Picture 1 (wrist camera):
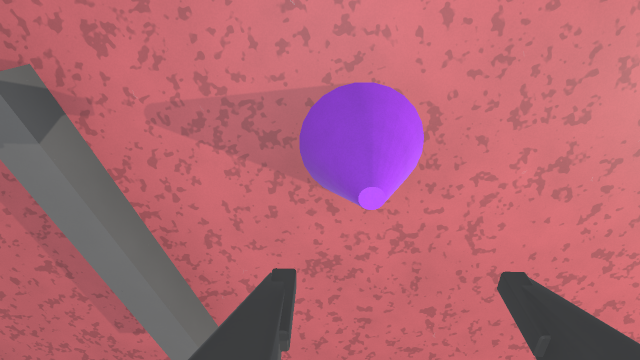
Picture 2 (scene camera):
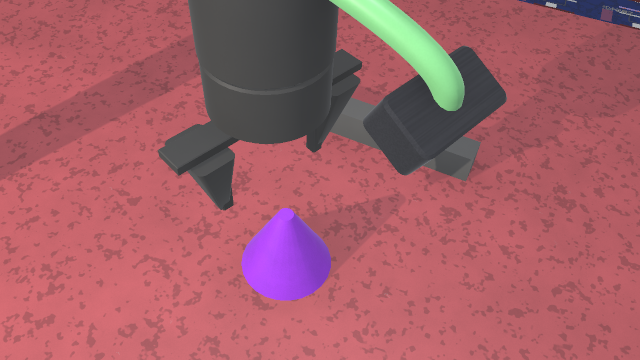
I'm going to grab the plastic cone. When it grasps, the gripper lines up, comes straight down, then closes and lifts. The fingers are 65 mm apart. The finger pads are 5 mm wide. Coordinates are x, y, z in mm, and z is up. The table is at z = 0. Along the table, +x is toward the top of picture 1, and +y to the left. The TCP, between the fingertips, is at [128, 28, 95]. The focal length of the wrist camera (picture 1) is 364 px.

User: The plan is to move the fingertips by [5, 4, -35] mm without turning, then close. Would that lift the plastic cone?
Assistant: No
